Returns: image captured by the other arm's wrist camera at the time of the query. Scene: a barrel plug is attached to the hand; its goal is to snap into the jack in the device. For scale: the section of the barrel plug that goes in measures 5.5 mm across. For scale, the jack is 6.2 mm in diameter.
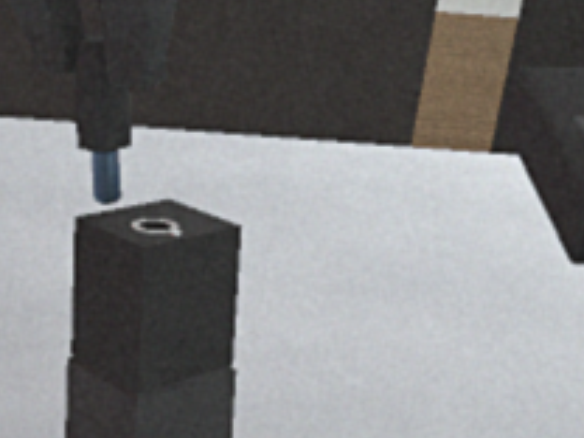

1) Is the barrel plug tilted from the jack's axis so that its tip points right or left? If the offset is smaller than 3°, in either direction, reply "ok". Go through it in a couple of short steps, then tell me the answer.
Tip at [107, 202]
30 mm back along its center line: [99, 47]
If it were straight, that would be at [112, 48]
The difference has a component of 13.9 px left
At about 5.31 px/mm, that's 13.9 / 5.31 = 2.6 mm
Its tail end leans asin(2.6 / 30) = 5° that way, so its tip points right
Final answer: right
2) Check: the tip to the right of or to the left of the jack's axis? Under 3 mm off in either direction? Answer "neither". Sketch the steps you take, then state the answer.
Tip at [107, 202], jack at [155, 225]
Gap along the axis ≈ 1.3 mm
Pushed straight in, it lands at [107, 208]
Its miss has a component of 48.1 px left
Scale that way ≈ 5.28 px/mm
Offset = 48.1 / 5.28 = 9.1 mm
Final answer: left
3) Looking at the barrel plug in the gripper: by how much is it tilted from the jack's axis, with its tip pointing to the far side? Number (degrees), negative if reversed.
-4
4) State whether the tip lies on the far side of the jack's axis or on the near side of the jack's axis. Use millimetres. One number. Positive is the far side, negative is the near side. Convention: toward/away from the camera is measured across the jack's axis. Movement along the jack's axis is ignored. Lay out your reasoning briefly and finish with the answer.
Tip at [107, 202], jack at [155, 225]
Gap along the axis ≈ 1.3 mm
Pushed straight in, it lands at [107, 208]
Its miss has a component of 15.2 px to the far side
Scale that way ≈ 1.57 px/mm
Offset = 15.2 / 1.57 = 9.7 mm
Final answer: 9.7
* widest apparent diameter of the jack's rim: 33 px
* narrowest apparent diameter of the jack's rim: 10 px
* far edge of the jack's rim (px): [154, 220]
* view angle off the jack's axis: 72°
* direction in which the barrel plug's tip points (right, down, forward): [0.06, 0.98, 0.17]
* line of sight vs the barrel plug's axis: 78°
